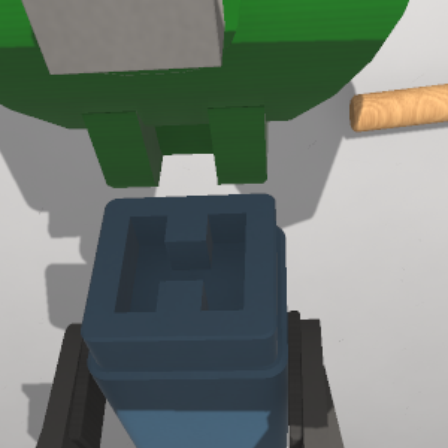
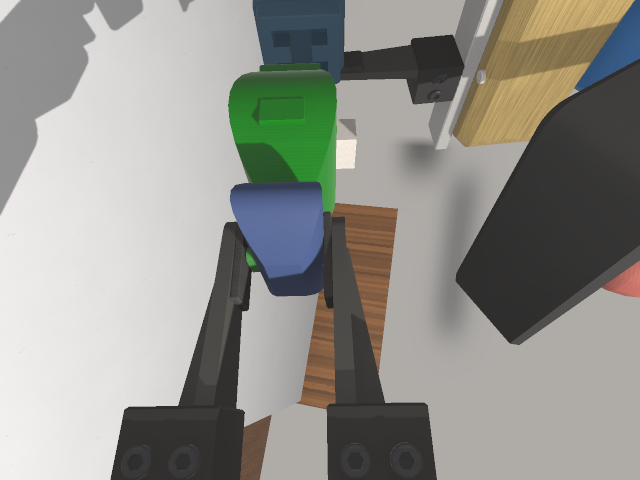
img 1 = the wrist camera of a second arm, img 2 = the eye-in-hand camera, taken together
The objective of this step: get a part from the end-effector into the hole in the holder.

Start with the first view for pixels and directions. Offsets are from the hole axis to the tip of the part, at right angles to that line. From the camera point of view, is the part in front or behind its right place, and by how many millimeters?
Behind, 1.0 mm

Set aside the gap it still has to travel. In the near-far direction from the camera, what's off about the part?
It's too far from the camera.

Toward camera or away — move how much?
1.0 mm toward the camera.

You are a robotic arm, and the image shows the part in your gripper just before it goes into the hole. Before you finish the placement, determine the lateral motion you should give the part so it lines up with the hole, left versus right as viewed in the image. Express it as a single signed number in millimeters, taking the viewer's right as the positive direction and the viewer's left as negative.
-4.4 mm

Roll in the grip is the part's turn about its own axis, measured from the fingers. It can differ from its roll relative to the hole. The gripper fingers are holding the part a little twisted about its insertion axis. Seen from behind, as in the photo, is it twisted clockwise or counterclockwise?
Clockwise
